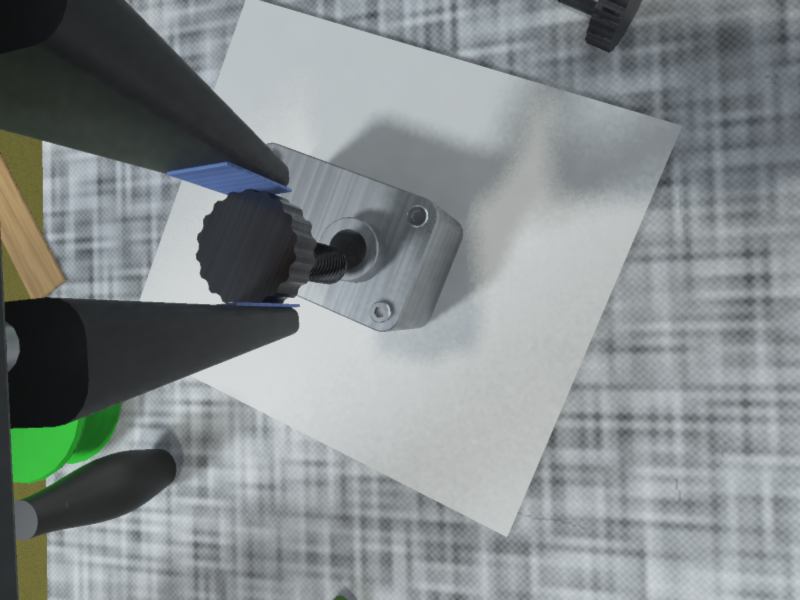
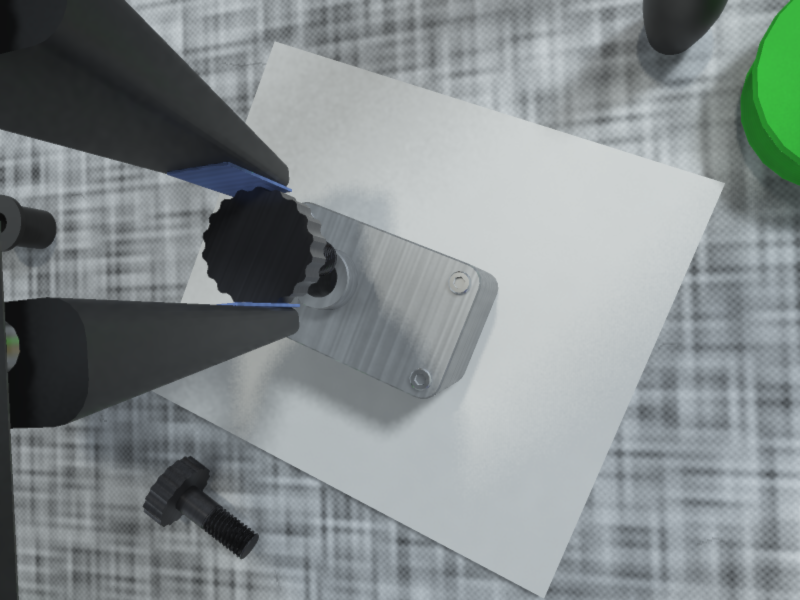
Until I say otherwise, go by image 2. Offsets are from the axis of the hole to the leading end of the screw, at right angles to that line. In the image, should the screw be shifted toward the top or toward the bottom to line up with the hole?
Toward the bottom

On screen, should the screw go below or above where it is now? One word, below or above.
below

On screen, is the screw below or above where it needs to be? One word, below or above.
above

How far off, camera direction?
1.7 mm too close to the camera.

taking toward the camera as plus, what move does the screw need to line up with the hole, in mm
-1.7 mm

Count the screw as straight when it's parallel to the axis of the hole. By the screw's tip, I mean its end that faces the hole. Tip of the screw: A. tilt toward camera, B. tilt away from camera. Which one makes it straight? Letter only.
A

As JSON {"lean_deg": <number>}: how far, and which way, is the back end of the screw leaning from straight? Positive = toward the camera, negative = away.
{"lean_deg": 5}
